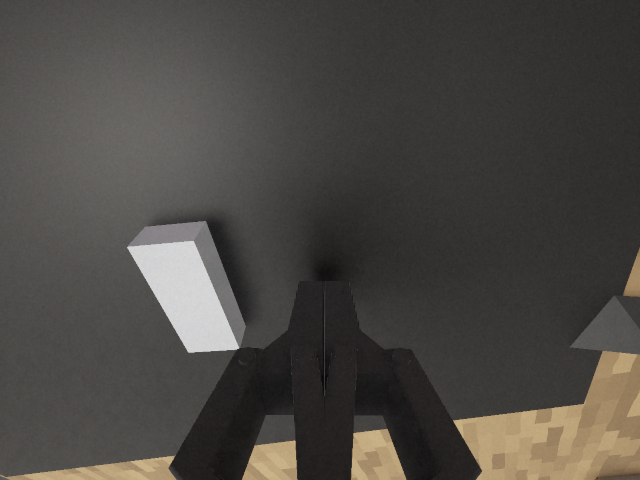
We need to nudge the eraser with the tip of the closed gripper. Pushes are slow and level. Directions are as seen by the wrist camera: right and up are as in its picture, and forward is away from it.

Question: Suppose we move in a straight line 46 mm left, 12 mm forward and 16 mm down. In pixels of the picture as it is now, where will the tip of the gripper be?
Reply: [210, 335]

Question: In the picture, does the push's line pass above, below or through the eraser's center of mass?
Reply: Below it

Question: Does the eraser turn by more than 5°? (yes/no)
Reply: yes

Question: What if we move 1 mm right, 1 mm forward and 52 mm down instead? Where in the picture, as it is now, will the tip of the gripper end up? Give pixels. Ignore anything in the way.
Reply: [327, 442]

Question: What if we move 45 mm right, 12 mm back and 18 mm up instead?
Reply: [460, 255]

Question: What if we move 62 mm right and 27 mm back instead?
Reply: [544, 322]

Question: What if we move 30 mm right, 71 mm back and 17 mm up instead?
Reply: [548, 283]

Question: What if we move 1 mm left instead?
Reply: [322, 302]

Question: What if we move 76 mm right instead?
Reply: [527, 302]
